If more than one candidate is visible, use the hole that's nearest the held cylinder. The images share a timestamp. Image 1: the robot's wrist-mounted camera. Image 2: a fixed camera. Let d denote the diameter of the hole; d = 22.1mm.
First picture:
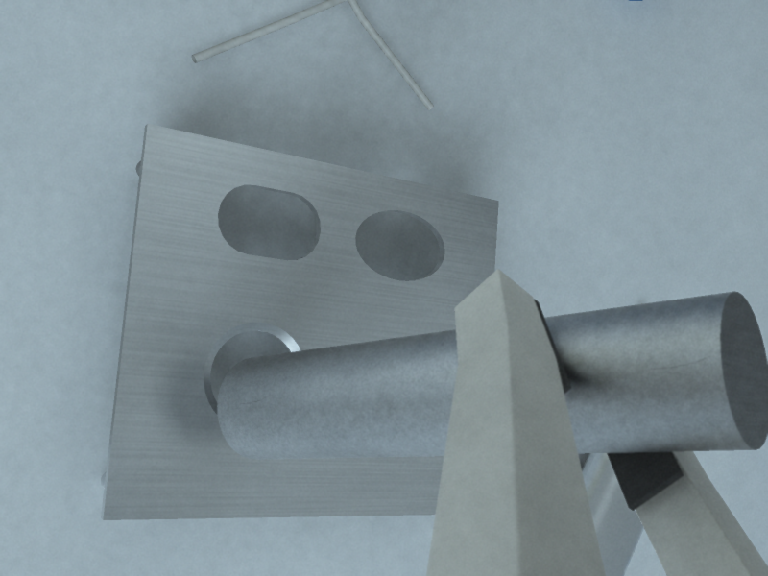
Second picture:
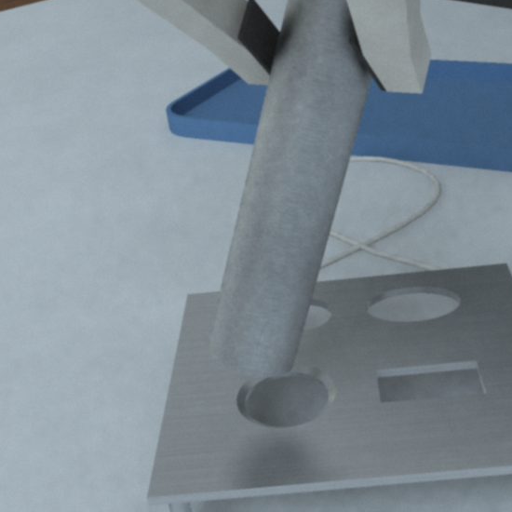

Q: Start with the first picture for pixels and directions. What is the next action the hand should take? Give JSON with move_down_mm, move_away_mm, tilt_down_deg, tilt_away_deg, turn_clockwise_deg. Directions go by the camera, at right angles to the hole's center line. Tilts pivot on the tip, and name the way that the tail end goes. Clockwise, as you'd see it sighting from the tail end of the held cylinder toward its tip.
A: {"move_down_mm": -7.0, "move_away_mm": 6.0, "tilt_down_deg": 8, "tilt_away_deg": -20, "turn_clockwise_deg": 0}
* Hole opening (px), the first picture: (256, 376)
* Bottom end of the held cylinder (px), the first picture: (257, 407)
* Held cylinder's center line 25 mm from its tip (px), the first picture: (343, 401)
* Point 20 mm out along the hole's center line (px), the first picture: (289, 379)
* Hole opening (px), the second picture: (286, 394)
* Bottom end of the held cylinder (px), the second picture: (250, 353)
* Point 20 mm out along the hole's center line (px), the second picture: (276, 331)
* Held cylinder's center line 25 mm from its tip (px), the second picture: (274, 261)
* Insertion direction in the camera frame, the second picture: [0.11, 0.88, 0.47]
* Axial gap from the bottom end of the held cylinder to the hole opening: 18.7 mm
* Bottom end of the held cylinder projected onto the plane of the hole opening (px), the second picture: (260, 413)
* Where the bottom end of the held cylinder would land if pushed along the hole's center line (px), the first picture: (228, 402)

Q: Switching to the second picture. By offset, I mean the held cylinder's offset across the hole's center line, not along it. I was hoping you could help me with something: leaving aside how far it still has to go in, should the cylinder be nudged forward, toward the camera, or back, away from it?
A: back

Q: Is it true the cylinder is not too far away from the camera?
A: Yes
